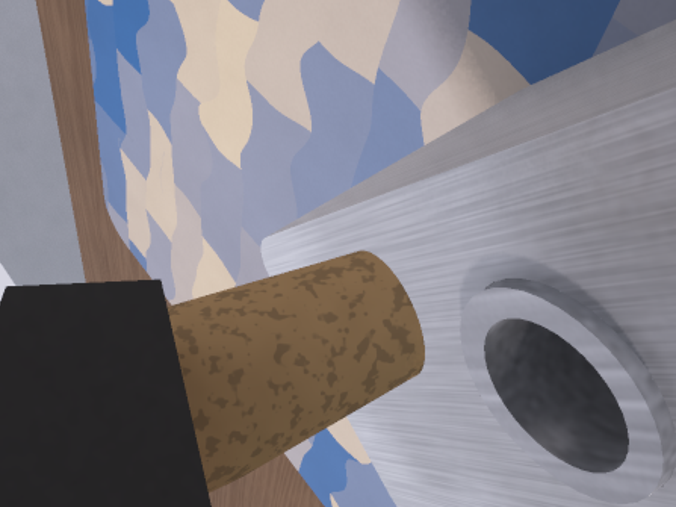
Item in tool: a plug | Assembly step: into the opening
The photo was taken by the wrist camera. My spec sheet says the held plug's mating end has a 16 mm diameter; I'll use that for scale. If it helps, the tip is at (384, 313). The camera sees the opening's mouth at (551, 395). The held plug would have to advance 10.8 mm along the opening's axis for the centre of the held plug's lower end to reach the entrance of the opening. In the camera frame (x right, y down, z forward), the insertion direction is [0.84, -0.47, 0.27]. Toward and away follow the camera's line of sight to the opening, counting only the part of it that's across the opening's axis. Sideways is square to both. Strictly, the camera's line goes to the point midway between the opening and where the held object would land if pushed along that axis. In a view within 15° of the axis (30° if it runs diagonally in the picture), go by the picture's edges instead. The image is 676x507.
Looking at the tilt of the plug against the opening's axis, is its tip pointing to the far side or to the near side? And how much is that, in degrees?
Near side, 2°

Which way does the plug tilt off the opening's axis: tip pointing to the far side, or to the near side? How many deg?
Near side, 2°

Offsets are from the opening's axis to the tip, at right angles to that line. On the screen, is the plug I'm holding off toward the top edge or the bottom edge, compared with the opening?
top

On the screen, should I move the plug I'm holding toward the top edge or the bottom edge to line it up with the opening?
bottom

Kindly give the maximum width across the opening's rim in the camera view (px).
189 px

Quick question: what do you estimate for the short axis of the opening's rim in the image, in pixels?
93 px

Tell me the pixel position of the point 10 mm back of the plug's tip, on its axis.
(287, 355)

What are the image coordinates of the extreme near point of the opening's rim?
(598, 373)

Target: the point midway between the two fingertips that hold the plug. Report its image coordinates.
(99, 384)

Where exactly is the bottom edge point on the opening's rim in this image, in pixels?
(610, 471)

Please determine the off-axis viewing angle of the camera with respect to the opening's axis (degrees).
59°

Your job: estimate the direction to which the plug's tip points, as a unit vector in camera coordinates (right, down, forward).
[0.91, -0.36, 0.19]

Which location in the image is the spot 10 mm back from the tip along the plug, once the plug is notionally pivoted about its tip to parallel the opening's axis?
(297, 369)

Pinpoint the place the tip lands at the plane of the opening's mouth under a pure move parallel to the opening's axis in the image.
(473, 257)

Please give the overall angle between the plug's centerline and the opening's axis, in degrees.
9°
